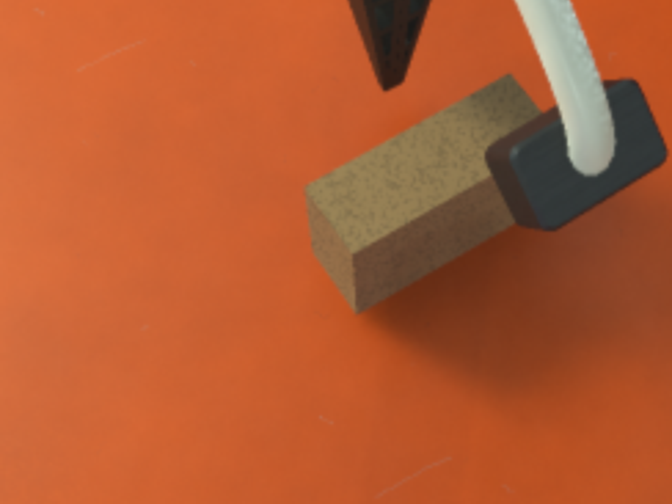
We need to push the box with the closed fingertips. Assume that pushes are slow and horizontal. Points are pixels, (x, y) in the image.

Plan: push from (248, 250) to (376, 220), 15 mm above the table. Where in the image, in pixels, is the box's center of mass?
(431, 196)

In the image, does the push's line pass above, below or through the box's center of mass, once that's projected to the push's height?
Through it

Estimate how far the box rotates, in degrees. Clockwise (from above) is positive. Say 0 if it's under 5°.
0
